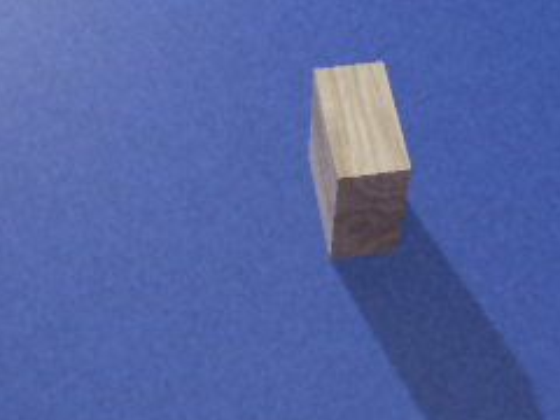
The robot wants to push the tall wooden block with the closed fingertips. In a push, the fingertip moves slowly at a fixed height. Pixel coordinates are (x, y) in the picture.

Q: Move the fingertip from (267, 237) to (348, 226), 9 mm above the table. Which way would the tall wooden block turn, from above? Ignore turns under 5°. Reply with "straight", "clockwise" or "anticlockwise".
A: anticlockwise
